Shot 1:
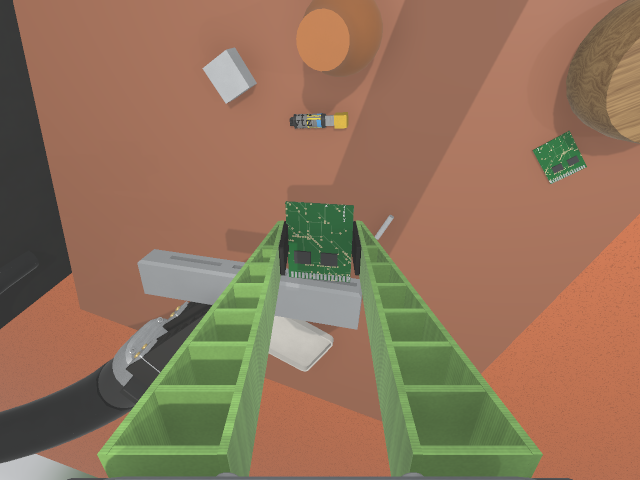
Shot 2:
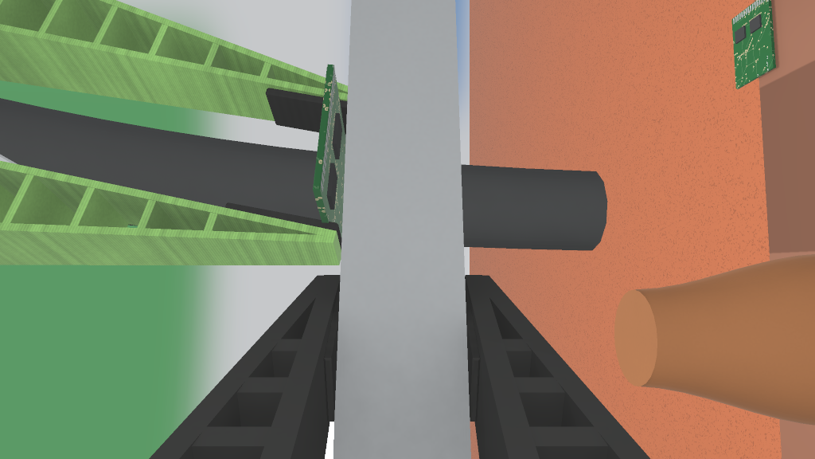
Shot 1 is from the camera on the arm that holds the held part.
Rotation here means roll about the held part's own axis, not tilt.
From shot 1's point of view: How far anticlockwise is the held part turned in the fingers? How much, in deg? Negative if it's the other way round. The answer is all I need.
-9.0
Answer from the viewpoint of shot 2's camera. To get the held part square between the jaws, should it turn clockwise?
Yes
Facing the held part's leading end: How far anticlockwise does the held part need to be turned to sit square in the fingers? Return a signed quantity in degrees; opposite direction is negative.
-9.0
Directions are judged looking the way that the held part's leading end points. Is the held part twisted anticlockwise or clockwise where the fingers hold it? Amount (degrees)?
Clockwise, 9.0 degrees
